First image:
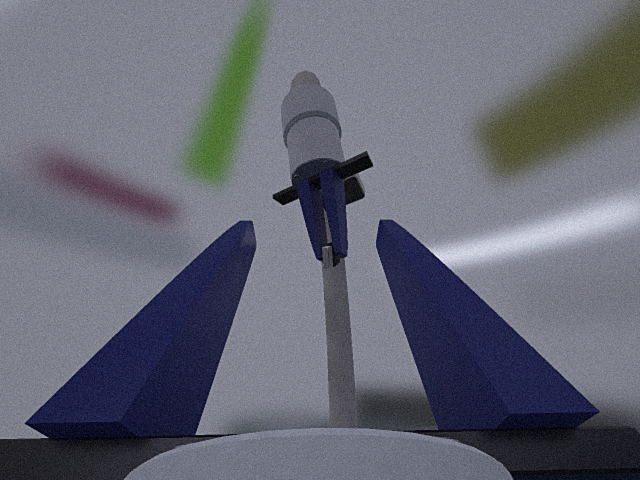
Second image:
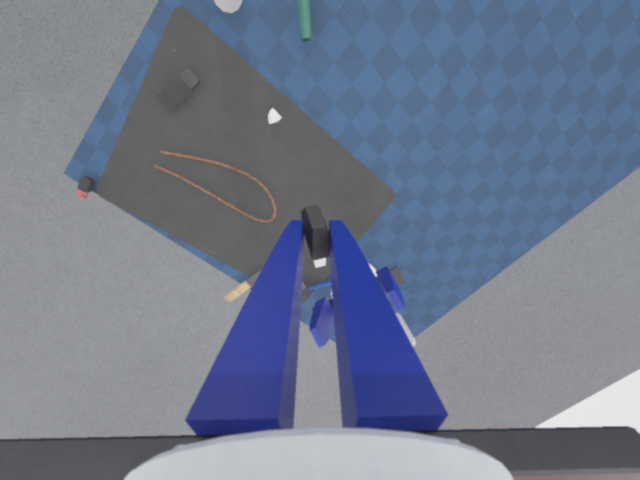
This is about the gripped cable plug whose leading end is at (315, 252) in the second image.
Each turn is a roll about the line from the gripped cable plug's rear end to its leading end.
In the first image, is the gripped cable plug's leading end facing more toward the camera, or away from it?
Toward
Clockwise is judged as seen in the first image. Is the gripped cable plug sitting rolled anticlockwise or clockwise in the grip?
Clockwise
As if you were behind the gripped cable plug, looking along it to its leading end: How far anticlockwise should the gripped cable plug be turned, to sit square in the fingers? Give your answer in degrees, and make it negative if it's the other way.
-16
